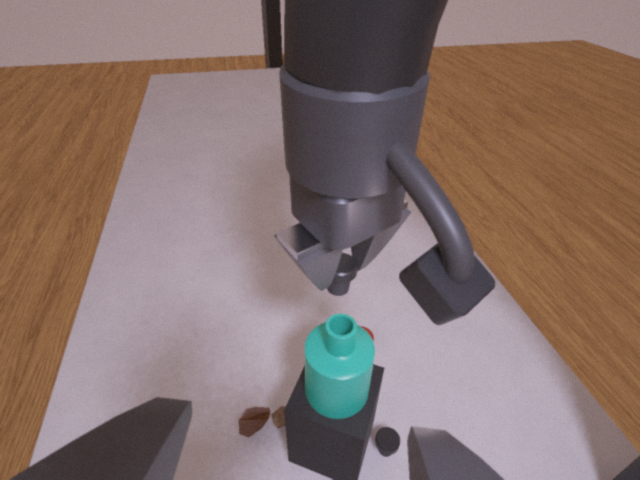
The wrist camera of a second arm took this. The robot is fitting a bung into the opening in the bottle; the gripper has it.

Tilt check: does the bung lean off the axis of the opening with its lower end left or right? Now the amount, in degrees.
0°

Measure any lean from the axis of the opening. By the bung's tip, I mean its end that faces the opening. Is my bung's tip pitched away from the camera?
No.

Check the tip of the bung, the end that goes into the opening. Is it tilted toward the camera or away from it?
Toward the camera

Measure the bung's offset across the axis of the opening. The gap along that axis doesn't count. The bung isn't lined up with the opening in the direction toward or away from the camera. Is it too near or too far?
Too far

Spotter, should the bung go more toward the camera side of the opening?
Yes

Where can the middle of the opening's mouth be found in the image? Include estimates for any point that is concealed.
(341, 325)

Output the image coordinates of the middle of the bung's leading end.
(337, 288)

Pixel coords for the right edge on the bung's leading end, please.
(348, 289)

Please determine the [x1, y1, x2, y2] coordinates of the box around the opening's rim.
[329, 315, 353, 335]

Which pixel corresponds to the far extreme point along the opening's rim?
(341, 315)

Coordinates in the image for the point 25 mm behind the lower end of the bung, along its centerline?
(339, 262)

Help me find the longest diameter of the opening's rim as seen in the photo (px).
25 px

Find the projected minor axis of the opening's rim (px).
19 px

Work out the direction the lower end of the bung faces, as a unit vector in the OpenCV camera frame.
[-0.03, 0.82, 0.58]

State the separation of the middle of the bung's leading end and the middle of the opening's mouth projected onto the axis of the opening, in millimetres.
37 mm

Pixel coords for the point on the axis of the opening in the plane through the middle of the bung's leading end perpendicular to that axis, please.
(343, 294)

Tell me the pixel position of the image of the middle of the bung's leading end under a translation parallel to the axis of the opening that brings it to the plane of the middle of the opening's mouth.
(336, 319)

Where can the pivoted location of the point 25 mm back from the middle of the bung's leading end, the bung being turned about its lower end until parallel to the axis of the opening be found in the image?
(339, 264)
